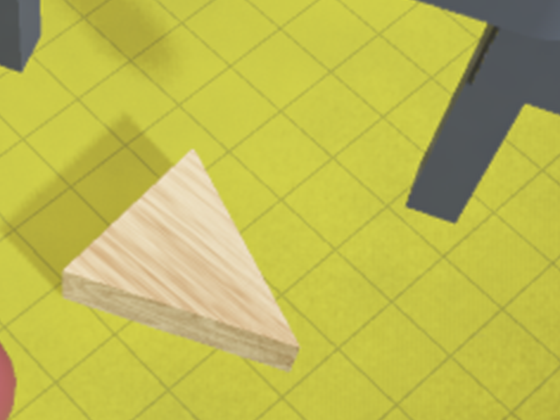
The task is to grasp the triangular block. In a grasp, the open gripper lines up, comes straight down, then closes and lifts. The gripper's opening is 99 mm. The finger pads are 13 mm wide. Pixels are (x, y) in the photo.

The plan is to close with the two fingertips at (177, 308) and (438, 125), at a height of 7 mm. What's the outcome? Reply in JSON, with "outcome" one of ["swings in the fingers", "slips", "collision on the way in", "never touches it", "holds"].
{"outcome": "collision on the way in"}
